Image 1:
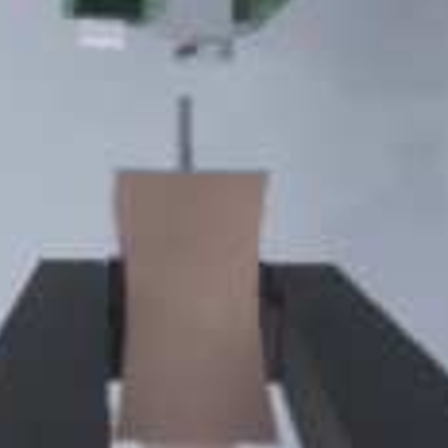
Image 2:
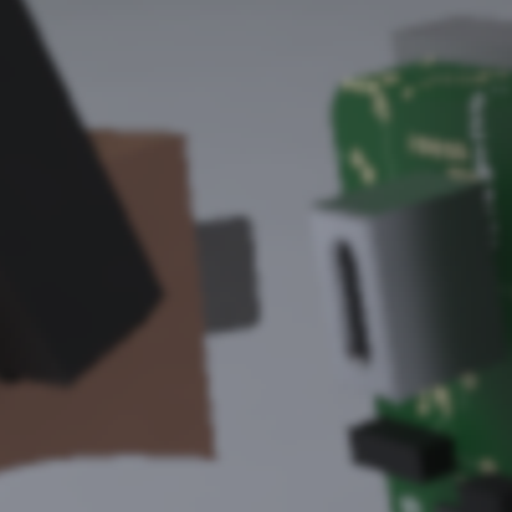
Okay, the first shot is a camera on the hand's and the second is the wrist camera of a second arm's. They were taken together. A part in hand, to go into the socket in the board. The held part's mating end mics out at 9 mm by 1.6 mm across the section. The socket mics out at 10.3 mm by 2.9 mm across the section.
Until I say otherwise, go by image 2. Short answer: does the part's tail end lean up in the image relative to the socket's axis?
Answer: Yes

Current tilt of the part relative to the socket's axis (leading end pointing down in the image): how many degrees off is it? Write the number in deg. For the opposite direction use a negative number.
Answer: 7

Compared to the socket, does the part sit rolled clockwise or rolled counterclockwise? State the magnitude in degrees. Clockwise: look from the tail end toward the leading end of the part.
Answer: Counterclockwise, 4°

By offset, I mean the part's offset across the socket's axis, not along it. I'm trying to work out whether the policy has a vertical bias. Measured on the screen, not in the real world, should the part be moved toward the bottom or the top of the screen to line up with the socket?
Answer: Bottom

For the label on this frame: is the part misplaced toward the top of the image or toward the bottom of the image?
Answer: Top

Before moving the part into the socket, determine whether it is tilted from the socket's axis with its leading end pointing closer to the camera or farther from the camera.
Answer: Farther
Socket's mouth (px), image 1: (189, 53)
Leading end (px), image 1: (182, 105)
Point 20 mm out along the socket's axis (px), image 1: (182, 203)
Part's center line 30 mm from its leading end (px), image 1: (186, 347)
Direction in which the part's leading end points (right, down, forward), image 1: [0.02, -0.94, 0.34]
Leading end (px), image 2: (251, 271)
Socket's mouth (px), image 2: (350, 304)
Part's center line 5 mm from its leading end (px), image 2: (198, 279)
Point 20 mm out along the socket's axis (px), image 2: (140, 375)
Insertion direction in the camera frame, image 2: [0.69, -0.33, 0.65]
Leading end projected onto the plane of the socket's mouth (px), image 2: (332, 245)
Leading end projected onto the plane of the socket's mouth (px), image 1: (185, 45)

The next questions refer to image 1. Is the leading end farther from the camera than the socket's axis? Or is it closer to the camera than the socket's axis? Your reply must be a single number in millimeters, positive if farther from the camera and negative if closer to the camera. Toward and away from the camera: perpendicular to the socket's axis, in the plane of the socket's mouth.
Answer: -4.9
